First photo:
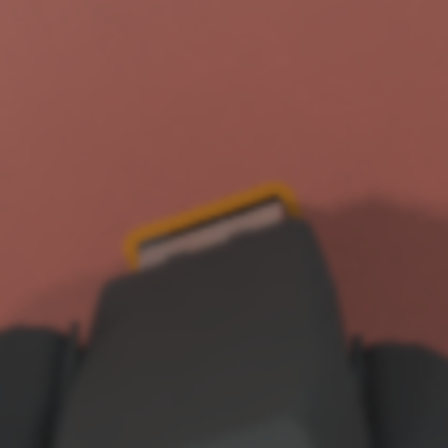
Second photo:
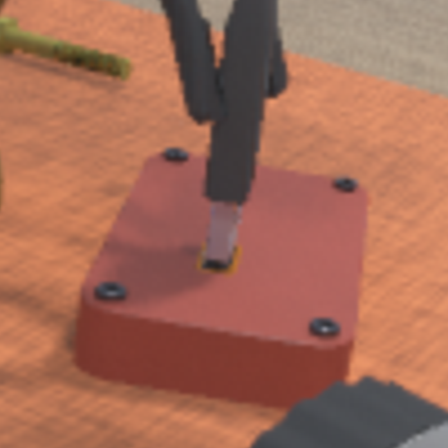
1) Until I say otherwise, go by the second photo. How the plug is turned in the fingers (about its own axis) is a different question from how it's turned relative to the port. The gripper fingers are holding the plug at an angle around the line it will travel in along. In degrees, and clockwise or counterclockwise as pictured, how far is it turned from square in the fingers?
23 degrees, counterclockwise

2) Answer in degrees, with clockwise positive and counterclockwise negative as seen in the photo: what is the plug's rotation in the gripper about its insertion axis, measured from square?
-23°
